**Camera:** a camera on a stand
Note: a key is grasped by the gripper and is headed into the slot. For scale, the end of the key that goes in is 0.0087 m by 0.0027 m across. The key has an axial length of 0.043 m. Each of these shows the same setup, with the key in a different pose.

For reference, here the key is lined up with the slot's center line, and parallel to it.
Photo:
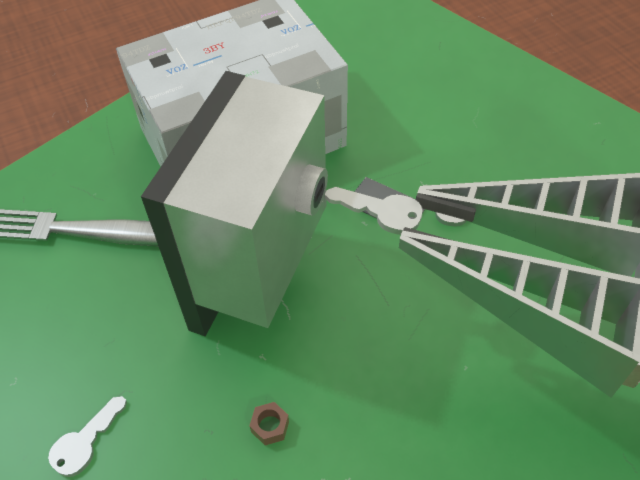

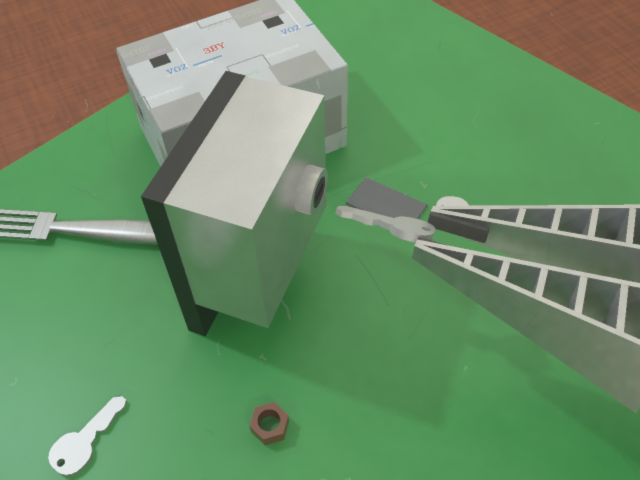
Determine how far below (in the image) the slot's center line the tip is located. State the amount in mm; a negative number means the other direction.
+5.4

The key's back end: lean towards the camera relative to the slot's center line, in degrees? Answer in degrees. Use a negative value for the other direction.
-2

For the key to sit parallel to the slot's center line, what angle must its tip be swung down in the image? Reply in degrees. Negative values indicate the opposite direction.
-1

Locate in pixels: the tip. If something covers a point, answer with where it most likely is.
(336, 210)

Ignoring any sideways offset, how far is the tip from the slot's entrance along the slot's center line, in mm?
10.5 mm

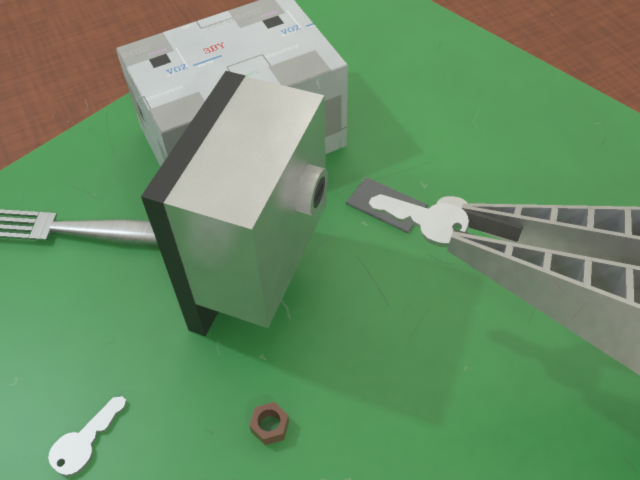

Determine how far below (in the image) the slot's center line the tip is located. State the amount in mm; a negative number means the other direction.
-1.9

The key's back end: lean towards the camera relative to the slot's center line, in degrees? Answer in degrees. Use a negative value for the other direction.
+10

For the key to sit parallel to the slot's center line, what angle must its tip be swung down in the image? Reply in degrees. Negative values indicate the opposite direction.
+2

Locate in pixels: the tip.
(370, 201)

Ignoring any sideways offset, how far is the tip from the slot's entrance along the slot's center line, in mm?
23.9 mm

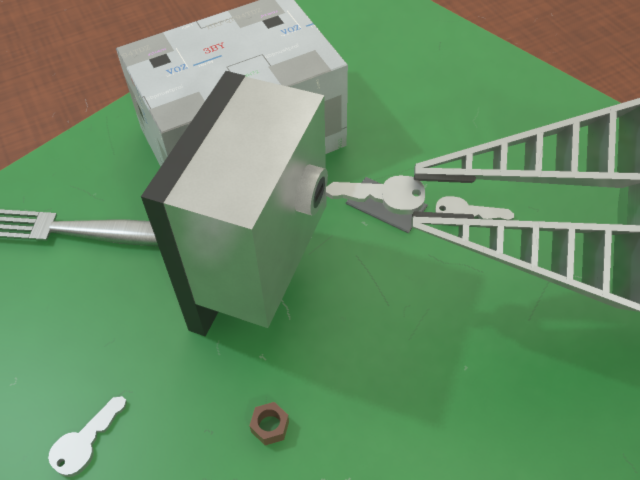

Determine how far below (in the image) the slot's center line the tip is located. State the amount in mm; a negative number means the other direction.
-1.2

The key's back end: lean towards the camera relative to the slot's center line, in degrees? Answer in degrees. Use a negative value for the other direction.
-12

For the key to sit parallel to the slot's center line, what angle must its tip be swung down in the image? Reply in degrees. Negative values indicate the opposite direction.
-13

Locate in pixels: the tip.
(325, 191)

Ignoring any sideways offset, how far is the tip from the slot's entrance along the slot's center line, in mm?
3.2 mm

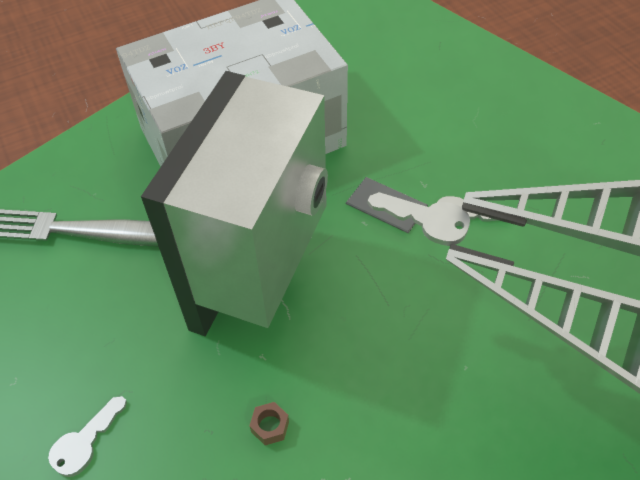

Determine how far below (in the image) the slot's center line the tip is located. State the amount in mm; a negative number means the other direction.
-2.5

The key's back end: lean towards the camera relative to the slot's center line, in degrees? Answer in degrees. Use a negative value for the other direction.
+2

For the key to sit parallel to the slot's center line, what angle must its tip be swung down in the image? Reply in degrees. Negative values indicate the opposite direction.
+2

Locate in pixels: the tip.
(368, 200)

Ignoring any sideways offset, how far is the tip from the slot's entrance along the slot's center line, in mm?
23.7 mm

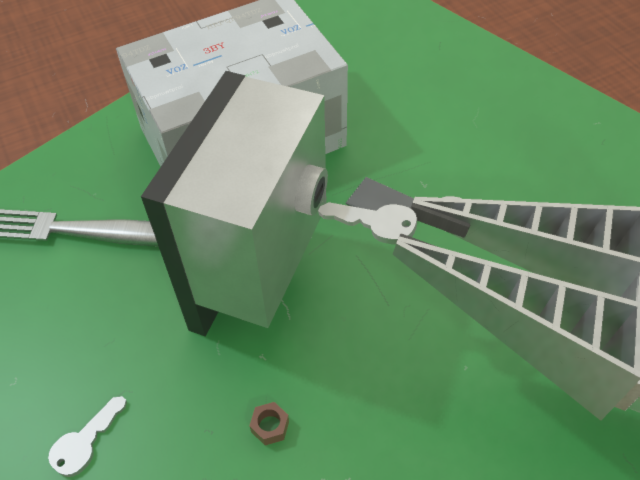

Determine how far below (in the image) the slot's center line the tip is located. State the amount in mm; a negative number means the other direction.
+7.7

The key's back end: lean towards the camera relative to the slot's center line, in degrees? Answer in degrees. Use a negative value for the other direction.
+7

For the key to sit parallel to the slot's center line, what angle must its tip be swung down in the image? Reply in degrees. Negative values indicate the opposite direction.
-5

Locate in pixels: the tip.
(319, 210)

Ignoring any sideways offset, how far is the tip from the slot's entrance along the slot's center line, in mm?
3.3 mm

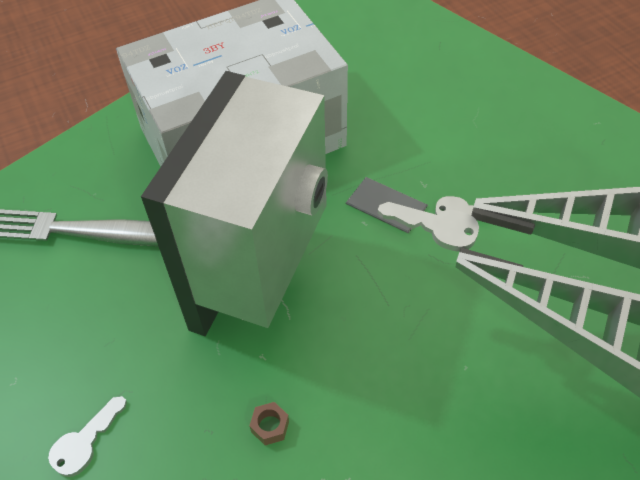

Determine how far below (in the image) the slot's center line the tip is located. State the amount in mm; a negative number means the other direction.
+0.2

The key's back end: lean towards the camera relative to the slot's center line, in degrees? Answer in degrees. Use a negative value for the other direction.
0

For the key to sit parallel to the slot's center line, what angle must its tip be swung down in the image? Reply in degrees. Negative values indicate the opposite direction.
0

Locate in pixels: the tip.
(378, 209)

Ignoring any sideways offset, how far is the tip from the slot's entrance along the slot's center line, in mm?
27.7 mm

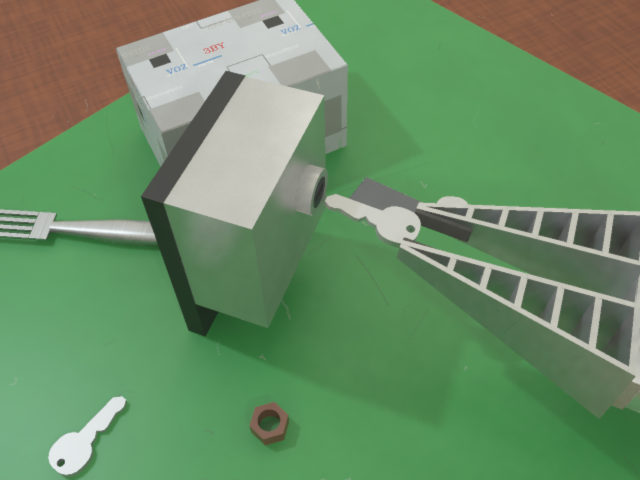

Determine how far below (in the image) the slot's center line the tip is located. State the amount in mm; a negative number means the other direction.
+2.8

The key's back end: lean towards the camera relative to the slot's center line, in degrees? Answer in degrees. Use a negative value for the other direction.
-3

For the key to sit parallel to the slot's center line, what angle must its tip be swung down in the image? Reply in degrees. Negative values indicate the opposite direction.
+4

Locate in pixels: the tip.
(325, 200)

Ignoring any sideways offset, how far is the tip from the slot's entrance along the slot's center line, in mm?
3.9 mm
